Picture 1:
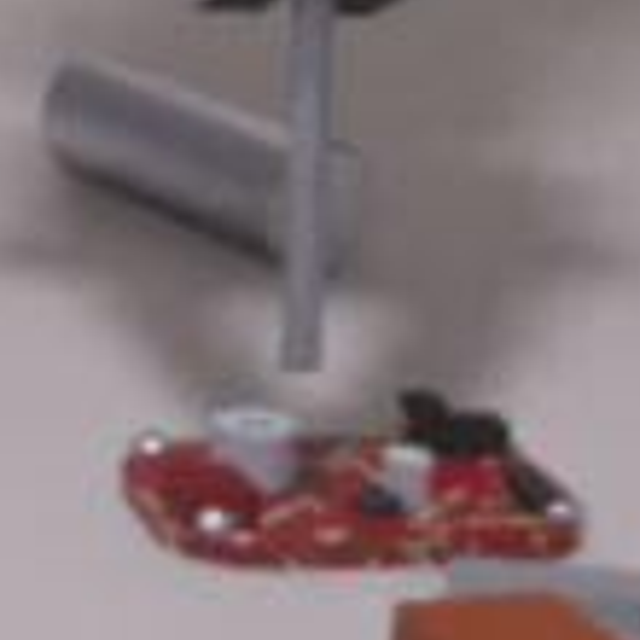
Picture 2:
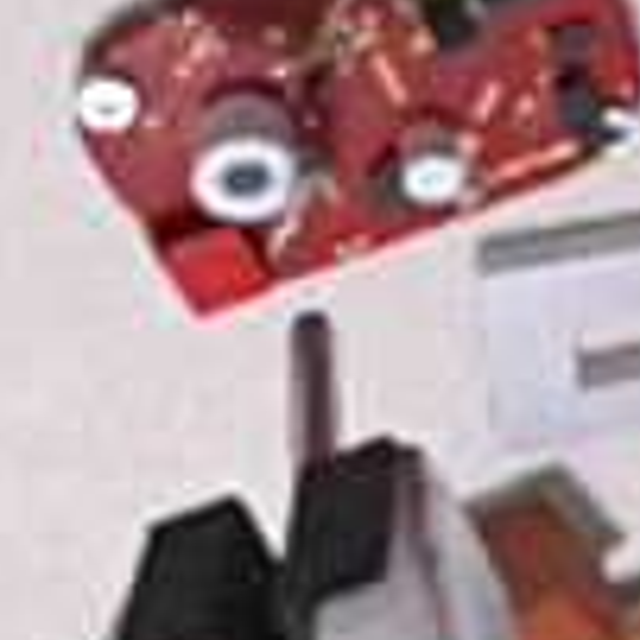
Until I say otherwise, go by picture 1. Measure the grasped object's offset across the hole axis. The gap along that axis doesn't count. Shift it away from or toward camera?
Away
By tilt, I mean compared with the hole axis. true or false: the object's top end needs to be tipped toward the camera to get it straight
true
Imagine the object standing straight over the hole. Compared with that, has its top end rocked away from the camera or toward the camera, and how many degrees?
Away from the camera, 16 degrees.
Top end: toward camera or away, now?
away
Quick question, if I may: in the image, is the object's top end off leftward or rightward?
It is off 3° leftward.
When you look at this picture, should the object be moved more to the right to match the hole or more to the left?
left
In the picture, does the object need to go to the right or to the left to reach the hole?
It needs to go to the left.
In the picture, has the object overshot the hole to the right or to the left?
It has overshot to the right.
